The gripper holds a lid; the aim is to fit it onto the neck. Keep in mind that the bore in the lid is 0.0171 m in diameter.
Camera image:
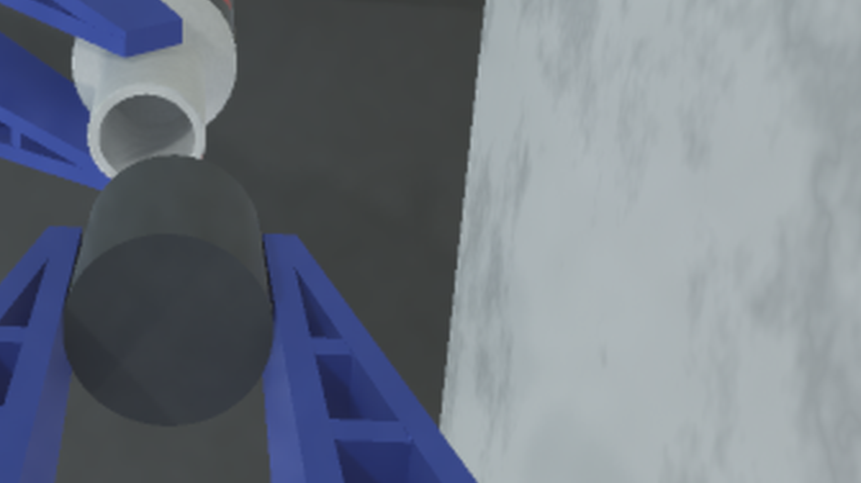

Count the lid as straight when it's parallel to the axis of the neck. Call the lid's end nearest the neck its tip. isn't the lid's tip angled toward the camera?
no

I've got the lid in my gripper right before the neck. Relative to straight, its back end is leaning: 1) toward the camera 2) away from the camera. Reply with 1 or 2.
1

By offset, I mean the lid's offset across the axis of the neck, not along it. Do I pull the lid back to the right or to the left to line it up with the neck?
left

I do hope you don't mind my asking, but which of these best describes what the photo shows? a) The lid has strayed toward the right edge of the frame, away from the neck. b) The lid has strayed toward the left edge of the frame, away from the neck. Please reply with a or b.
a

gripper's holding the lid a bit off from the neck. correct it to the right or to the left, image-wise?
to the left

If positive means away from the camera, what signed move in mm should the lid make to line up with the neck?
-2 mm
